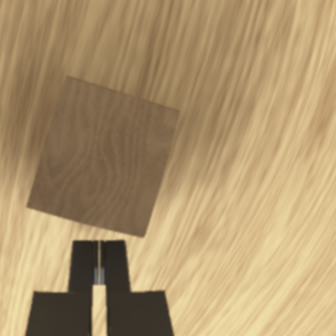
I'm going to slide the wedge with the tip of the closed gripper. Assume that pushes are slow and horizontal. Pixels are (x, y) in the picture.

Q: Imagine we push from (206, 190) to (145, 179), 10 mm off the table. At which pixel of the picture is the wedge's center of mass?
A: (100, 167)

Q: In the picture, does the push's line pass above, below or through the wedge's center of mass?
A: Through it

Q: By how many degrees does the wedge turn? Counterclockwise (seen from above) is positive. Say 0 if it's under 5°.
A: 0
